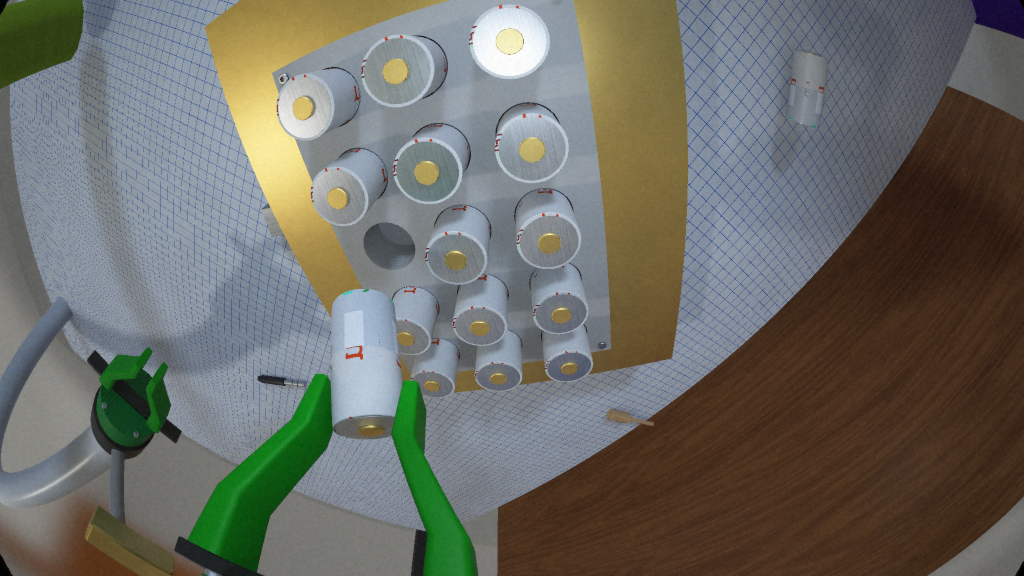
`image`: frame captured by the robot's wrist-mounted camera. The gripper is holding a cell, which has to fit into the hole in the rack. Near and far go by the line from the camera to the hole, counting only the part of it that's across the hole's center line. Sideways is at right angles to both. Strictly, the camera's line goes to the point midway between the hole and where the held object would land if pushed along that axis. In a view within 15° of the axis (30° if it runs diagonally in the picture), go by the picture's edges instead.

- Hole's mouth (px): (388, 247)
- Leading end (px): (363, 308)
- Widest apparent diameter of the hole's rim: 54 px
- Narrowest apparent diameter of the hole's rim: 45 px
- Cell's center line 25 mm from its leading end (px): (365, 363)
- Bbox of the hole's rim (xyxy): [363, 222, 415, 269]
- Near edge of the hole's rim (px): (399, 226)
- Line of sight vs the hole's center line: 35.2°
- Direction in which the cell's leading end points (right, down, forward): [-0.26, -0.76, 0.60]
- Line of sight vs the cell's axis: 52.9°
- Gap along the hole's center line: 44.0 mm
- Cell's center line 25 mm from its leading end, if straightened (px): (343, 354)
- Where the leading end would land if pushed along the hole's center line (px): (391, 251)
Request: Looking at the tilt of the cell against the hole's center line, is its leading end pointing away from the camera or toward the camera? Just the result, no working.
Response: Toward
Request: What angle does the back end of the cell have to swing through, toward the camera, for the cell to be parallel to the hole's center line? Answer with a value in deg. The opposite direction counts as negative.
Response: 4.1
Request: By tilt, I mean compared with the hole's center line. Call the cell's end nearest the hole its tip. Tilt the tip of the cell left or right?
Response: Right
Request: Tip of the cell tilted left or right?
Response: Left
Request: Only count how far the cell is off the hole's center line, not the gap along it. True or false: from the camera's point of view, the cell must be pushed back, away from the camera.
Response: False
